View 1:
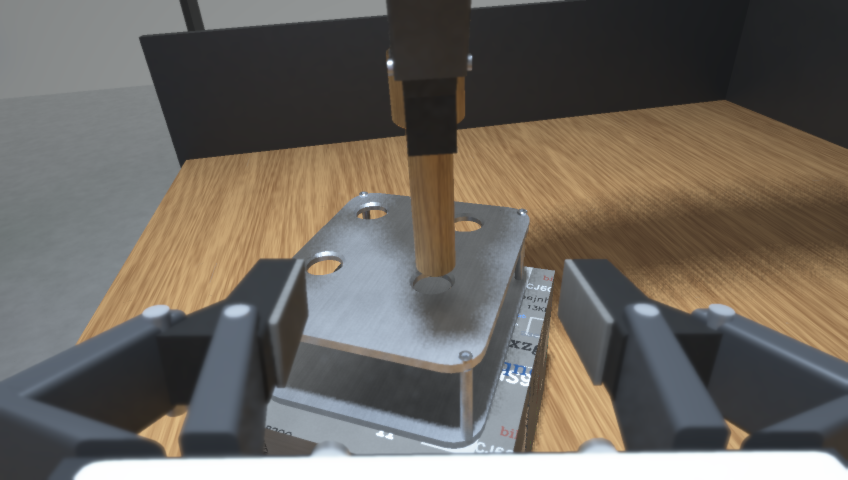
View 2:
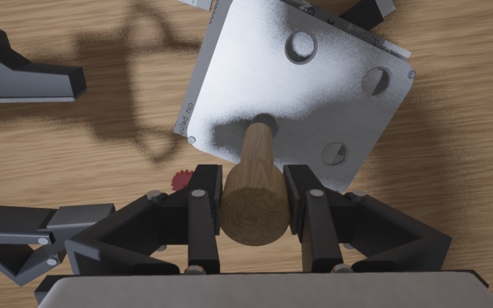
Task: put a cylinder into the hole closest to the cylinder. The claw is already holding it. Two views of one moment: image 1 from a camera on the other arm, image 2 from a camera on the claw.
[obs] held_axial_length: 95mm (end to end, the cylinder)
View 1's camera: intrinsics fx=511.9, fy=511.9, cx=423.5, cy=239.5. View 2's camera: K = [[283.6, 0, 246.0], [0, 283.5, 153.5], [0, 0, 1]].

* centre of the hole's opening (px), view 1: (432, 280)
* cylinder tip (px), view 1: (435, 267)
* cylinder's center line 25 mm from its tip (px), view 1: (433, 220)
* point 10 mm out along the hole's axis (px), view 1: (431, 262)
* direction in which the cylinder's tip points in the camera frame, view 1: [0.05, 0.81, 0.58]
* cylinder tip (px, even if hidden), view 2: (258, 134)
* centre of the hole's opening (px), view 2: (264, 127)
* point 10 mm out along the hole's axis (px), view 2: (265, 131)
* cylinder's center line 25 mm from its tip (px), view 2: (257, 148)
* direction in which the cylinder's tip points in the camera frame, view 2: [0.06, -0.39, 0.92]
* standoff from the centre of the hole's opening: 10.3 mm
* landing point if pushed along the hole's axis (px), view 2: (257, 129)
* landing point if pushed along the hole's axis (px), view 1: (436, 286)
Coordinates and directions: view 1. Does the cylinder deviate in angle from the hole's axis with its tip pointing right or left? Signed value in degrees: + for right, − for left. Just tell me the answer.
0
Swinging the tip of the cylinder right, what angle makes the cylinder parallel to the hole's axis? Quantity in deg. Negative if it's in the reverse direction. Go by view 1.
0
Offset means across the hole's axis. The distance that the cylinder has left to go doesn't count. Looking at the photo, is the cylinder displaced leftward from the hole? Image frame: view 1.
No
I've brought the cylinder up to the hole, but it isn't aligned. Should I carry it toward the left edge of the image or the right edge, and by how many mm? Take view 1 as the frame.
The left edge, 1.9 mm
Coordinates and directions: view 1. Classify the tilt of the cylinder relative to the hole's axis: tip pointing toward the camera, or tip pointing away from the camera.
away
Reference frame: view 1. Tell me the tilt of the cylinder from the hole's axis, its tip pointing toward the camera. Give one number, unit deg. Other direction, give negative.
-4
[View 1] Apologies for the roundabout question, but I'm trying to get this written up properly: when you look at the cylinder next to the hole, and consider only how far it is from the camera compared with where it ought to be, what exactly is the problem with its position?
It's too close to the camera
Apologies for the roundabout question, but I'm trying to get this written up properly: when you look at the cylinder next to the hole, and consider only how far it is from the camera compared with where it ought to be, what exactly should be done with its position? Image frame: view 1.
Move it farther from the camera
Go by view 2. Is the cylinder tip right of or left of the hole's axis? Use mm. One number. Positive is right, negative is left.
-4.9
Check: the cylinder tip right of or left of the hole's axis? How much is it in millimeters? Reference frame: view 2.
4.9 mm left
